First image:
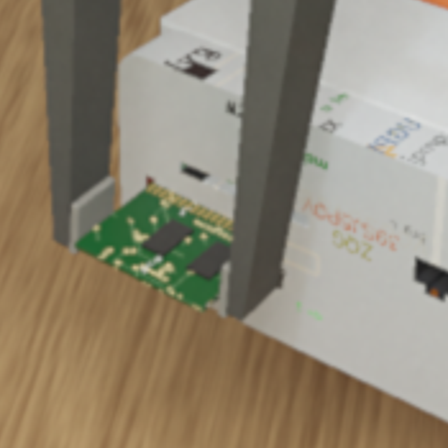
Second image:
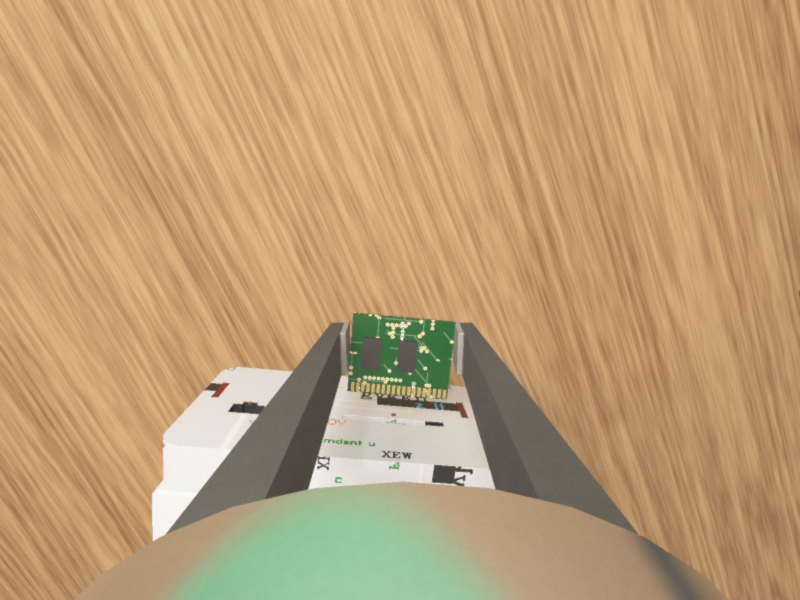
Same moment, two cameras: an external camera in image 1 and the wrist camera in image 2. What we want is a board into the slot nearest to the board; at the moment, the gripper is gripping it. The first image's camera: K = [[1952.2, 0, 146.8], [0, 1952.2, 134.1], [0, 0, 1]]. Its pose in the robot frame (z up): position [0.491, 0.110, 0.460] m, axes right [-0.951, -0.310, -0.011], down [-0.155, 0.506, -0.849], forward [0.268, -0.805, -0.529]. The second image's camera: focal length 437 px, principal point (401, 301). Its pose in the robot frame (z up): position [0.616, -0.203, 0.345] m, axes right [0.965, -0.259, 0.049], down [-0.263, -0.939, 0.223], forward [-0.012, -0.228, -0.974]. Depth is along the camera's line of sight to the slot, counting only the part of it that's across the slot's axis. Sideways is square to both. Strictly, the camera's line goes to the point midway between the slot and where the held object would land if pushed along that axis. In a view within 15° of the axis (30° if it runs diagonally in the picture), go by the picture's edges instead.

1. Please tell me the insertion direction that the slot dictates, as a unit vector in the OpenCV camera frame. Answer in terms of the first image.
[0.64, -0.41, 0.65]

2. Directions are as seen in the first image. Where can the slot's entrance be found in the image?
(242, 193)

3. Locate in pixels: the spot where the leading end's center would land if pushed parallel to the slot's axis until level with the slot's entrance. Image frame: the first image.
(242, 193)

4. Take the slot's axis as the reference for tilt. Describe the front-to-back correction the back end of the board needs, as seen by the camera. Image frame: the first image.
Leaning toward the camera

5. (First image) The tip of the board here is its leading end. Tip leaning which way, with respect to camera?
Toward the camera.

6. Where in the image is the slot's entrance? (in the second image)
(393, 420)

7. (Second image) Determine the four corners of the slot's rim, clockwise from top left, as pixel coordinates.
(342, 414), (443, 422), (444, 426), (342, 418)

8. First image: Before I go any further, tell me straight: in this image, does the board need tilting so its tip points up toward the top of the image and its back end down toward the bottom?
No

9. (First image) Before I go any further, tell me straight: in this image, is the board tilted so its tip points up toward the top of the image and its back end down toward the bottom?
Yes

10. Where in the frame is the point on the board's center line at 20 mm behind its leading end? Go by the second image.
(401, 345)

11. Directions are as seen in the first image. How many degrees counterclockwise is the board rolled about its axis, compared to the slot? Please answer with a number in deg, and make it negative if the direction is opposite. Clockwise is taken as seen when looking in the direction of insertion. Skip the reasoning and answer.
-2.7

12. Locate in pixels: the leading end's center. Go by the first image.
(214, 213)

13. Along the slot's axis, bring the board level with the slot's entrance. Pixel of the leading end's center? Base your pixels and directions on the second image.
(394, 420)

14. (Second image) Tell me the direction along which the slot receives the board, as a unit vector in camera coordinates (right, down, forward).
[-0.11, 0.97, 0.22]

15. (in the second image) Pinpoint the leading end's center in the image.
(397, 394)

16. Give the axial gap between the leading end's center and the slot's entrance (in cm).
1.11

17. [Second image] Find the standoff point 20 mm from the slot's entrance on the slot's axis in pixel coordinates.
(399, 373)

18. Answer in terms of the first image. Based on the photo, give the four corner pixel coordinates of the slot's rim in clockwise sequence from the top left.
(179, 161), (308, 217), (307, 227), (179, 171)

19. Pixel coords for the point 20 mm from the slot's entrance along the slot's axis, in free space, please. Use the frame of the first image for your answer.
(193, 229)

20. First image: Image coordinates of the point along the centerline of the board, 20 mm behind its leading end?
(165, 254)

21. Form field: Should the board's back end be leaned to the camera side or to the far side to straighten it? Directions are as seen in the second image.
The back end should be leaned 3.3° to the camera side.

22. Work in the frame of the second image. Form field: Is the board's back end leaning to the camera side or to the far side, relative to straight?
The back end leans 3.3° to the far side.
